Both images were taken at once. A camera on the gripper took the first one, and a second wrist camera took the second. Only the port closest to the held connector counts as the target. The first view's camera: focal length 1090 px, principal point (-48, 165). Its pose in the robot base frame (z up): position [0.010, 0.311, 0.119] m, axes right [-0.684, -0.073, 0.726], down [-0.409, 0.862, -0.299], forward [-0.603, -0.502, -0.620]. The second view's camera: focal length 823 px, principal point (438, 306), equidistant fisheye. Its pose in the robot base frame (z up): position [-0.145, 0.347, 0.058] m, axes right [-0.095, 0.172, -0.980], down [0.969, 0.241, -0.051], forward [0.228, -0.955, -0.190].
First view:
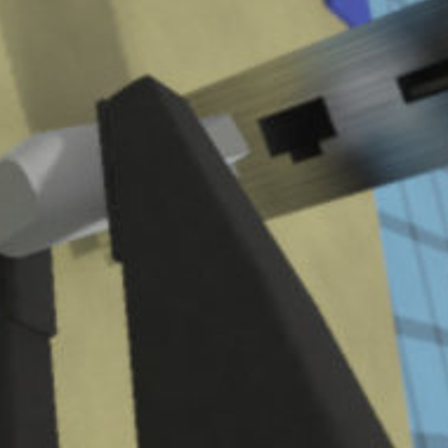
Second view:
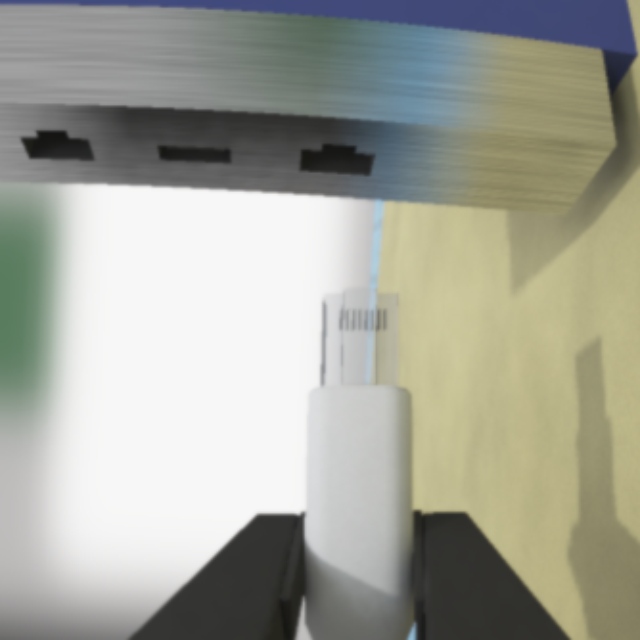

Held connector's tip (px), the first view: (209, 150)
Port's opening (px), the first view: (296, 127)
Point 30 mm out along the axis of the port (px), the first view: (222, 154)
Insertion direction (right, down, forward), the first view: [0.60, -0.16, 0.78]
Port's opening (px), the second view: (336, 163)
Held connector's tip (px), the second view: (361, 299)
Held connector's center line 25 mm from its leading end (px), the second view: (360, 459)
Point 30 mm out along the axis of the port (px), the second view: (330, 334)
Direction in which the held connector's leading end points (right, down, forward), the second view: [-0.01, -0.95, 0.32]
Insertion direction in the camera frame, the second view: [-0.02, -0.93, 0.36]
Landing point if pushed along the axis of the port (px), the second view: (364, 168)
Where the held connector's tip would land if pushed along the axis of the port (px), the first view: (268, 130)
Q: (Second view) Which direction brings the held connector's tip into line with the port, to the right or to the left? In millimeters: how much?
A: 5 mm left
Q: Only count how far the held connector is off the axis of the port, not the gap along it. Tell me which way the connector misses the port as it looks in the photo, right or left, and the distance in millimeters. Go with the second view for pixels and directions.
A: Right, 5 millimeters
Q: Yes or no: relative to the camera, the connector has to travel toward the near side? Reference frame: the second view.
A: Yes
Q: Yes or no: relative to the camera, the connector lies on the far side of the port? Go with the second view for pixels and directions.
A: Yes
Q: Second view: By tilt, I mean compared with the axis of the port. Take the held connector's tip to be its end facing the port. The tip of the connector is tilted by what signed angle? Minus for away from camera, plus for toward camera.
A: +2.3°
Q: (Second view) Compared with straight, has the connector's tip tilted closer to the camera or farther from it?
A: Closer to the camera.
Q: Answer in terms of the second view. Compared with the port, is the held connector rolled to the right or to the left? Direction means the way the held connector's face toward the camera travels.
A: Left
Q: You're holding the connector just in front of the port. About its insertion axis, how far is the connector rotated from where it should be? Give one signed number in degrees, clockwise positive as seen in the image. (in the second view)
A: -10.0°
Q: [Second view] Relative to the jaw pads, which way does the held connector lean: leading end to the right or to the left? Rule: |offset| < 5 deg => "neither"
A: neither
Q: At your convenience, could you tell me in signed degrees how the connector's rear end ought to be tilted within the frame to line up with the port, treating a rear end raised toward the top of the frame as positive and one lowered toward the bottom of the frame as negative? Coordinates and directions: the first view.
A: -2.3°
